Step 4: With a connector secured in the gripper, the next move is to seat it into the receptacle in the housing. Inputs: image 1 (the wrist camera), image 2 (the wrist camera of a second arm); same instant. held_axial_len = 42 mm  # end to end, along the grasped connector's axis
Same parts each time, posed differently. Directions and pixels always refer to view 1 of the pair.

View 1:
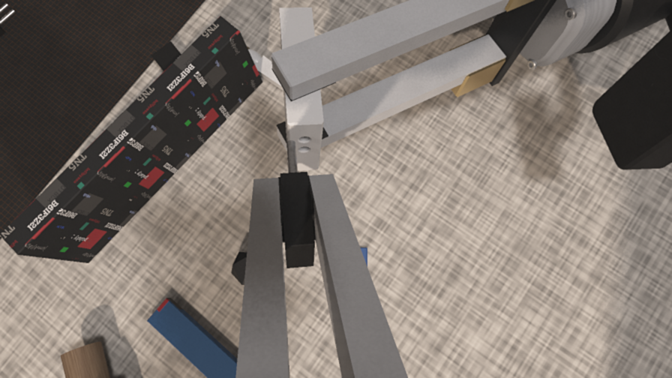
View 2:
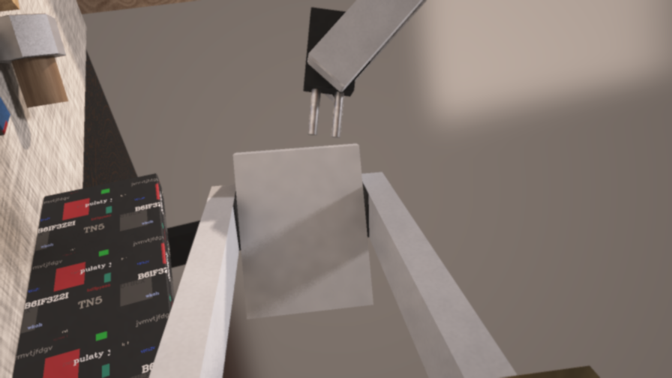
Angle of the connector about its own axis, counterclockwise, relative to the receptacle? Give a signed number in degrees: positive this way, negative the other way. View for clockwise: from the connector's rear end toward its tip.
0
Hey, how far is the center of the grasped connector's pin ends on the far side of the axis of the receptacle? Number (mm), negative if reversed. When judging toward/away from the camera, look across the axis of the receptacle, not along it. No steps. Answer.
-6.0
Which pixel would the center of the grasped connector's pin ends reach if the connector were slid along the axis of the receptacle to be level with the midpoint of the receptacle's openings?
(290, 138)

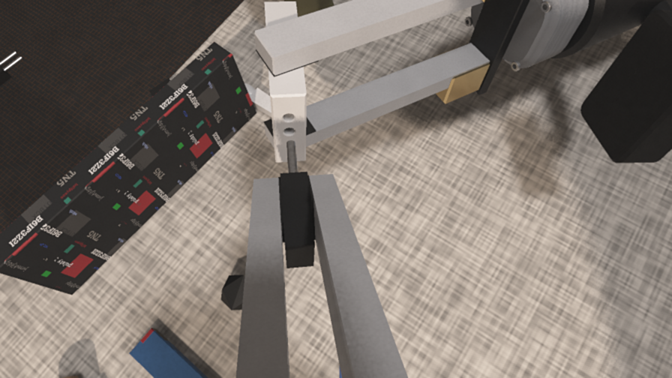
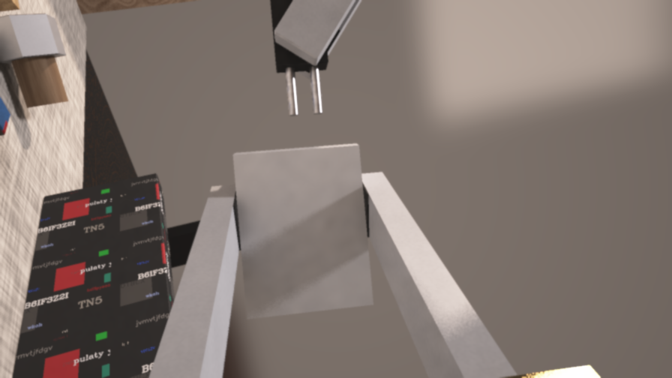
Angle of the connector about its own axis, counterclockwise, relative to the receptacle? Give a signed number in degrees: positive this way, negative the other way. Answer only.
0
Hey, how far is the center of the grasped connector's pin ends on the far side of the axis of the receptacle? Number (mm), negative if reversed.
0.0
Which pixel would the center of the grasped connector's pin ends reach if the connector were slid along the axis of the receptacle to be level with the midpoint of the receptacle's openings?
(288, 125)

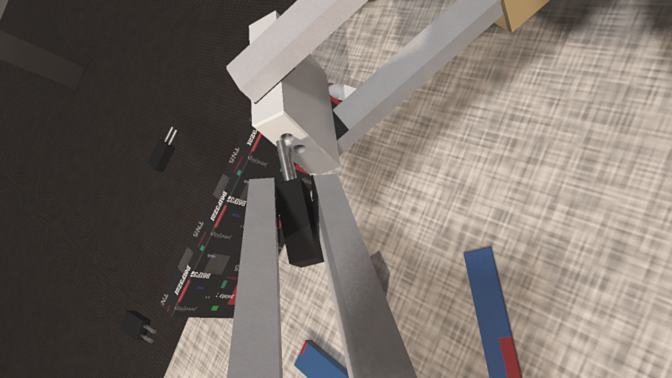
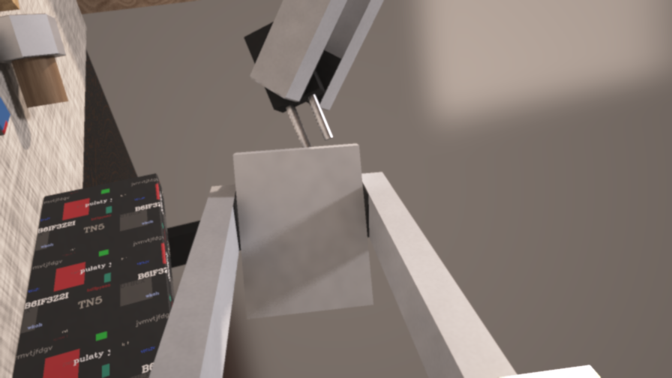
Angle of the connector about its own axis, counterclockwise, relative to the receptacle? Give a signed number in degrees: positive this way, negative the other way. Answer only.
-18
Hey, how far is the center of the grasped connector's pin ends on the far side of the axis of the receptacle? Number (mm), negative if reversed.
-1.8
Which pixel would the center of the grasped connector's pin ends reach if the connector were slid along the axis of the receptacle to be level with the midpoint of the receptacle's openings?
(283, 140)
